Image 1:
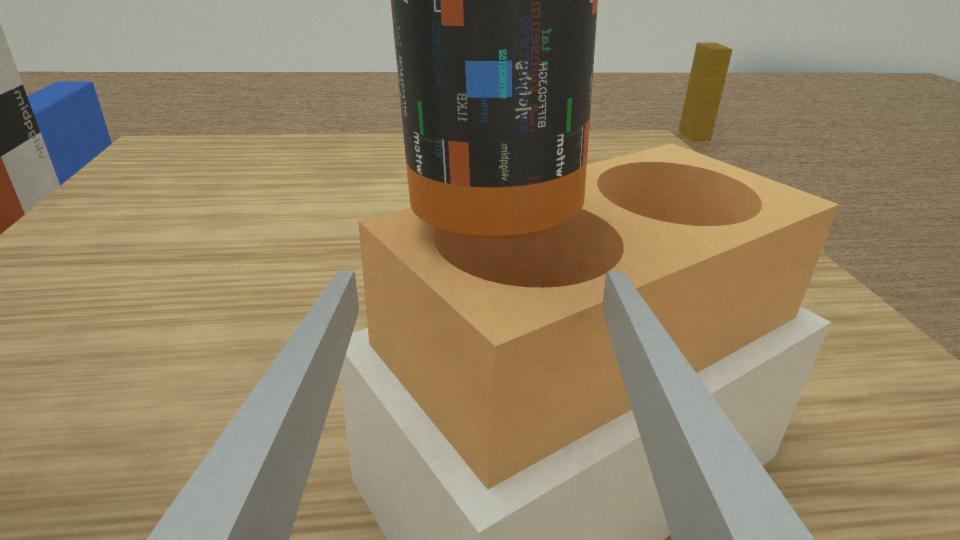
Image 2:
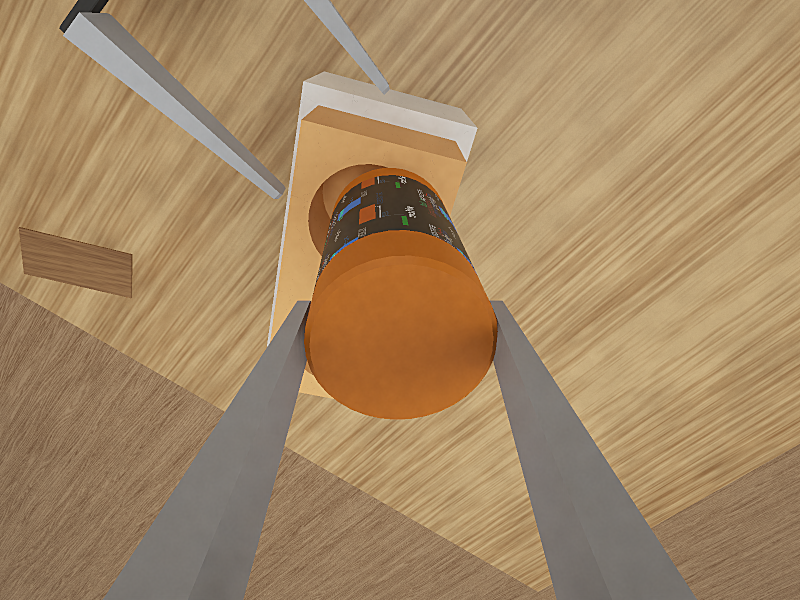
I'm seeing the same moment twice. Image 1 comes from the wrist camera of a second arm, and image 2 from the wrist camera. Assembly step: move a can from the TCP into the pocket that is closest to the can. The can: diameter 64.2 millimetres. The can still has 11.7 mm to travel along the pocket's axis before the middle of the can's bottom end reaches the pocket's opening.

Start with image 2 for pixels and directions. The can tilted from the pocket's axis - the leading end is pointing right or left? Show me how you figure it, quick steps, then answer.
Leading end at [389, 225]
50 mm back along its center line: [392, 259]
If it were straight, that would be at [387, 262]
The difference has a component of 5.4 px right
At about 2.14 px/mm, that's 5.4 / 2.14 = 2.5 mm
Its tail end leans asin(2.5 / 50) = 3° that way, so its leading end points left
=> left
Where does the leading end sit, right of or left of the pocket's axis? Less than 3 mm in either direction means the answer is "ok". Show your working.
Leading end at [389, 225], pocket at [369, 225]
Gap along the axis ≈ 11.7 mm
Pushed straight in, it lands at [389, 218]
Its miss has a component of 19.8 px right
Scale that way ≈ 1.72 px/mm
Offset = 19.8 / 1.72 = 11.5 mm
=> right
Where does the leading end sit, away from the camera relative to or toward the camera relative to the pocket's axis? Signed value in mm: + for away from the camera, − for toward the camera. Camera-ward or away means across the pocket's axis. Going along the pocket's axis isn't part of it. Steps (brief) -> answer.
Image 2: leading end at [389, 225], pocket at [369, 225]
Image 1: leading end at [496, 201], pocket at [527, 236]
Let g be the gap along the axis, d the offset away from image 2's camera, and s the offset to the right in image 2
s ≈ 11.5 mm
In image 2 it looks -2.1 mm out along the axis: 0.35 g + 0.94 d - 0.05 s = -2.1
In image 1 it looks 12.0 mm out along the axis: 0.89 g + 0.34 d + 0.31 s = 12.0
Solving: g = 11.8 mm, d = -6.0 mm
=> -6.0
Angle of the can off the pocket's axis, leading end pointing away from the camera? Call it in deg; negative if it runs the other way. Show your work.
Leading end at [389, 225]
50 mm back along its center line: [392, 259]
If it were straight, that would be at [387, 262]
The difference has a component of 2.9 px toward the camera
At about 1.95 px/mm, that's 2.9 / 1.95 = 1.5 mm
Its tail end leans asin(1.5 / 50) = 2° that way, so its leading end points away from the camera
=> 2
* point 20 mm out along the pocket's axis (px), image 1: [531, 187]
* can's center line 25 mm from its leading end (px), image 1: [495, 135]
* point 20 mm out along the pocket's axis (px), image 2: [366, 238]
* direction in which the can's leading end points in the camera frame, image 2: [-0.05, -0.46, 0.88]
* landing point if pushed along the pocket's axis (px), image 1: [495, 229]
